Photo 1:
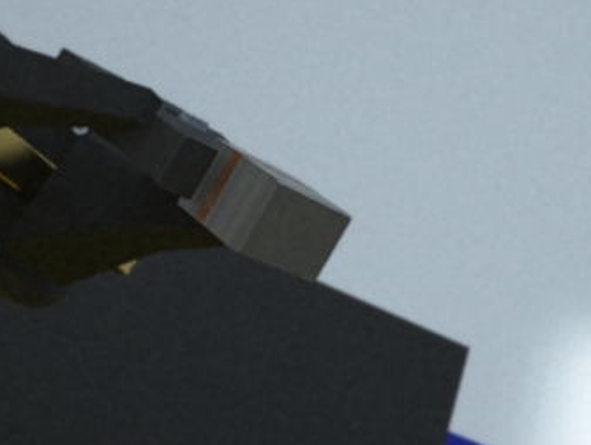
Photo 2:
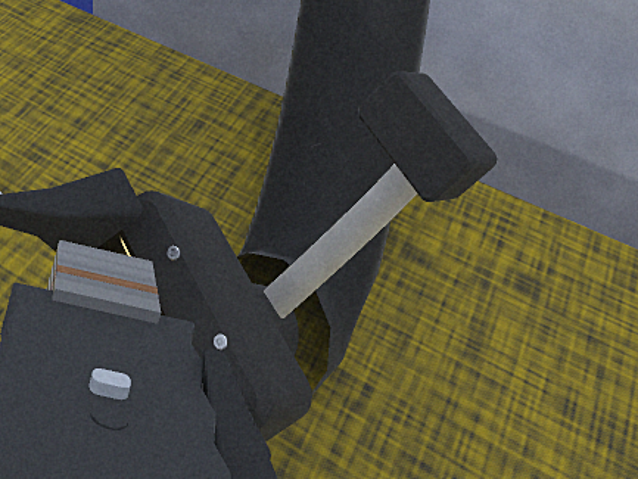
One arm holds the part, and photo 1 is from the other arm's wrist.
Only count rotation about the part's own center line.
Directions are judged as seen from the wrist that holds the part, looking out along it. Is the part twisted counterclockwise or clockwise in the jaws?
clockwise
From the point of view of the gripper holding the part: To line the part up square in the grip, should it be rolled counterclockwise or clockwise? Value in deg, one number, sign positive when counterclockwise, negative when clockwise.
16
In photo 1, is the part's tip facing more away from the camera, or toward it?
toward
